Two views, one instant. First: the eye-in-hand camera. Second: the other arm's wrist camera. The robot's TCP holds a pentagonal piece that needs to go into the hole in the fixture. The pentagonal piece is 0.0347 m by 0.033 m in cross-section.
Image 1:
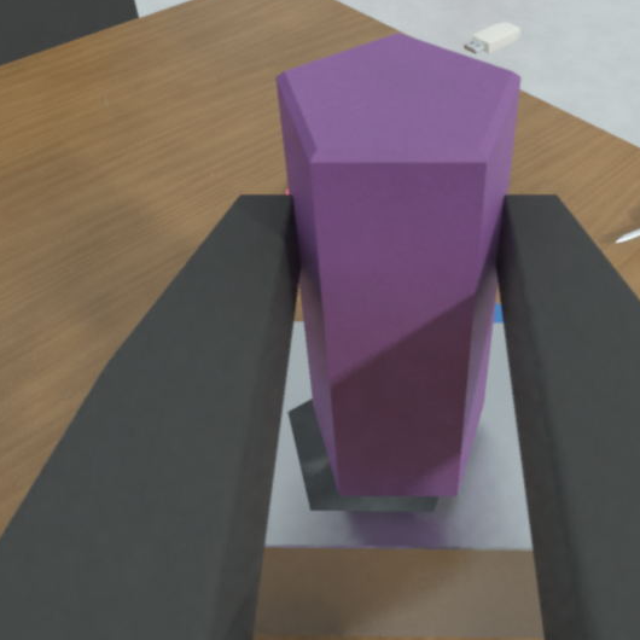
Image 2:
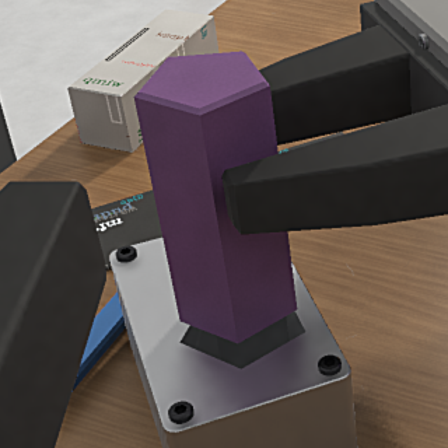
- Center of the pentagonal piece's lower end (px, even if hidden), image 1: (398, 430)
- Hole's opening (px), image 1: (375, 437)
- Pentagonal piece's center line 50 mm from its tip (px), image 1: (398, 243)
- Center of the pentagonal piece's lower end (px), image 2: (239, 306)
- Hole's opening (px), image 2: (243, 323)
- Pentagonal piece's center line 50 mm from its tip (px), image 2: (217, 167)
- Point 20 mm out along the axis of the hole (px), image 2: (235, 271)
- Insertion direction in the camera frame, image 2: [0.02, 0.82, 0.57]
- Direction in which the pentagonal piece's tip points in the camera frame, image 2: [0.03, 0.83, 0.56]
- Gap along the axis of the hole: 3.0 mm
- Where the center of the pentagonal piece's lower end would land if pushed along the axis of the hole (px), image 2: (241, 313)
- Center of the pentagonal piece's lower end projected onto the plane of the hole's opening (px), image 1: (398, 439)
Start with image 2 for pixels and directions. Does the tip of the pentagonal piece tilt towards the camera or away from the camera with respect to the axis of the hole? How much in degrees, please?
Towards, 1°
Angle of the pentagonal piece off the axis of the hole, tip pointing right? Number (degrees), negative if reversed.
0
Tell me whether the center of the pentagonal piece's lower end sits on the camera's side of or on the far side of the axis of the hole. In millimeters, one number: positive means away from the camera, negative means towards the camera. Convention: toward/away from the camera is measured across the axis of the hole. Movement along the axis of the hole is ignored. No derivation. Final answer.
+4.7
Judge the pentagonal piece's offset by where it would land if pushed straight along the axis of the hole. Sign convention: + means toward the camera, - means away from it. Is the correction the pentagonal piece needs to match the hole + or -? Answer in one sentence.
The correction is +.
